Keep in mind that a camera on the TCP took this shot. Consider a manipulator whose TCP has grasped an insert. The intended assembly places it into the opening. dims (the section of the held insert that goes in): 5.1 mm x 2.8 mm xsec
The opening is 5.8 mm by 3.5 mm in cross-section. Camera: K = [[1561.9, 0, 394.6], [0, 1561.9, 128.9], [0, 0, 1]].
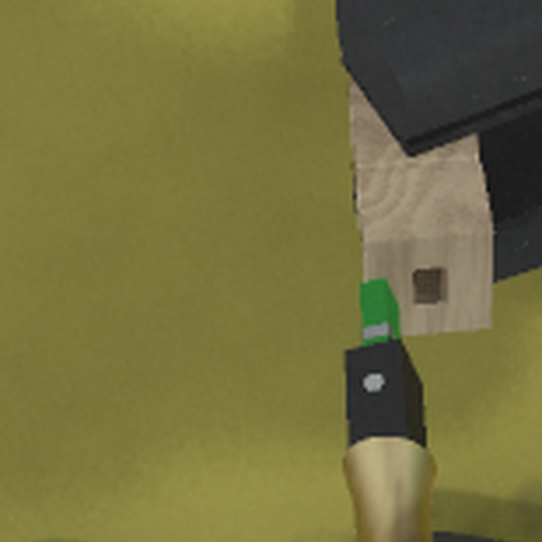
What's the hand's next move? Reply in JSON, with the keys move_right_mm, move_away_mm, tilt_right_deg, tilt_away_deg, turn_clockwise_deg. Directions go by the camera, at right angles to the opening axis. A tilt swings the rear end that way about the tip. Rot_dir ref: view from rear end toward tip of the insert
{"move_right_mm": 5.3, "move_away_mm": 3.4, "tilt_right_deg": 2, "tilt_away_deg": -1, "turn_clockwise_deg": 15}
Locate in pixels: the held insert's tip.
(379, 293)
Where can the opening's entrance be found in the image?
(430, 286)
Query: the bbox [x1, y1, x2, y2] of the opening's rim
[413, 267, 446, 305]
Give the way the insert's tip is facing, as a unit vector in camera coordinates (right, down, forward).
[-0.05, -0.71, 0.70]
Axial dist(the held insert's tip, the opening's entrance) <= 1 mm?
no
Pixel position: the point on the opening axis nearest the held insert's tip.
(433, 309)
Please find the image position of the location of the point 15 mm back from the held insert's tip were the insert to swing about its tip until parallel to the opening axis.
(392, 413)
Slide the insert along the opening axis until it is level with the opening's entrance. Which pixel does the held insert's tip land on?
(377, 271)
